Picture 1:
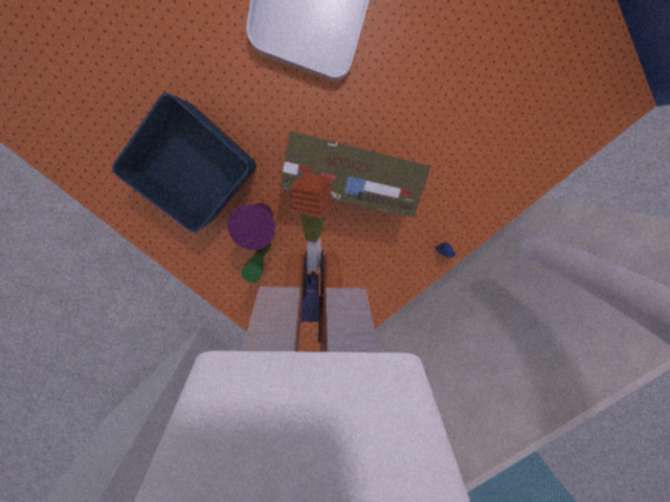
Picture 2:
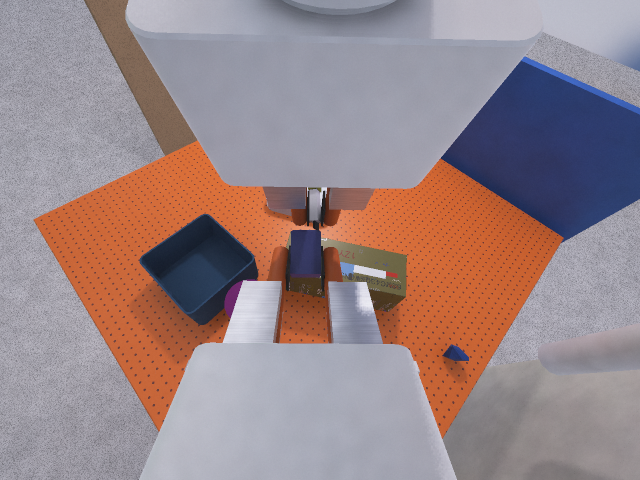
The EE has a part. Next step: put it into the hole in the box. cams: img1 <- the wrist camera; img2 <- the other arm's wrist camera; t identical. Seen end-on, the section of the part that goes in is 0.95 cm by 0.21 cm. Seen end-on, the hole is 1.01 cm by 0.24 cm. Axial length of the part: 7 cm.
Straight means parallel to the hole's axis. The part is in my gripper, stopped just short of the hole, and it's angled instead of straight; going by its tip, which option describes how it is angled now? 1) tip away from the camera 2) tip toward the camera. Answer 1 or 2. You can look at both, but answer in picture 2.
1

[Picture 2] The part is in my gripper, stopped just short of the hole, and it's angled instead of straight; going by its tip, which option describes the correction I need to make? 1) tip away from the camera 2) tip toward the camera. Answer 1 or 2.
2

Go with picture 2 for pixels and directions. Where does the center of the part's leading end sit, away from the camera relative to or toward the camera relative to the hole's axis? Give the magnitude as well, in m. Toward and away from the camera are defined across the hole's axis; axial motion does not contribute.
0.0043 m away

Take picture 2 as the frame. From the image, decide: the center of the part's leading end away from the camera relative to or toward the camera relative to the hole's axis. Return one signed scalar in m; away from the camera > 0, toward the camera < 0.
0.0043

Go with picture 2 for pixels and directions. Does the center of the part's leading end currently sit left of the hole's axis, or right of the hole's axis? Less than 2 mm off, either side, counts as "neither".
Right

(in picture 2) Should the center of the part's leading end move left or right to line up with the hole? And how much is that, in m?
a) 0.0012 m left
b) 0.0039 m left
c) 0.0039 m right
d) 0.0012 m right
b

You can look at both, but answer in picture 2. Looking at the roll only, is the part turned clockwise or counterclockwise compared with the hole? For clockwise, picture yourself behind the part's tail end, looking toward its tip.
Clockwise

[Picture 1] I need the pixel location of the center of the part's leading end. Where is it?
[314, 271]

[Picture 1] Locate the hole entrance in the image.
[309, 280]

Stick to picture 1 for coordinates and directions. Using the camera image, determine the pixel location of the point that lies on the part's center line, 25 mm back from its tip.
[314, 244]

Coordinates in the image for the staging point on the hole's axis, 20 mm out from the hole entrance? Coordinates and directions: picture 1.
[309, 258]

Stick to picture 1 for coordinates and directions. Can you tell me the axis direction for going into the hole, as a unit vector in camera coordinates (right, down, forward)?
[-0.04, 0.81, 0.58]

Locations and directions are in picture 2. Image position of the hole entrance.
[310, 233]

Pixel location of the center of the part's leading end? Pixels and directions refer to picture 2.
[315, 229]

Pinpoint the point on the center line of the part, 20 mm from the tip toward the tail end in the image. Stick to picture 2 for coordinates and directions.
[315, 204]

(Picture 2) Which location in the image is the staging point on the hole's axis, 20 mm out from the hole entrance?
[311, 209]

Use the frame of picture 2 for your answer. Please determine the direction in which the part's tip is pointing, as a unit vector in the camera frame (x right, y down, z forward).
[0.02, 0.99, -0.16]

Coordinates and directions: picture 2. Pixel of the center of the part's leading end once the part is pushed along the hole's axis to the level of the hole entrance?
[315, 235]

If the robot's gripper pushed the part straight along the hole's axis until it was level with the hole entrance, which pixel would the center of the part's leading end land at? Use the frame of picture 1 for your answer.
[314, 277]
